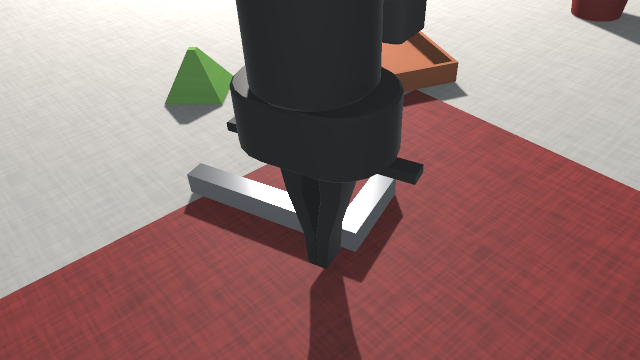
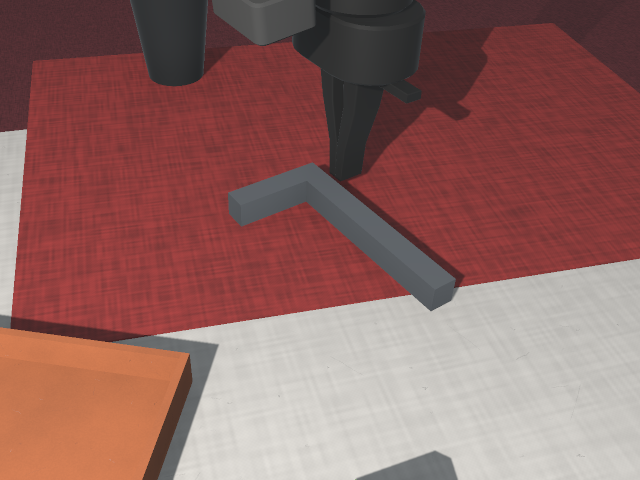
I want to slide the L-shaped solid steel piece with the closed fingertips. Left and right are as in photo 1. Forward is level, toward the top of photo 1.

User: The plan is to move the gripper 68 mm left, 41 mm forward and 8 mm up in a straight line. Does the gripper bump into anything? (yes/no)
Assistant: no
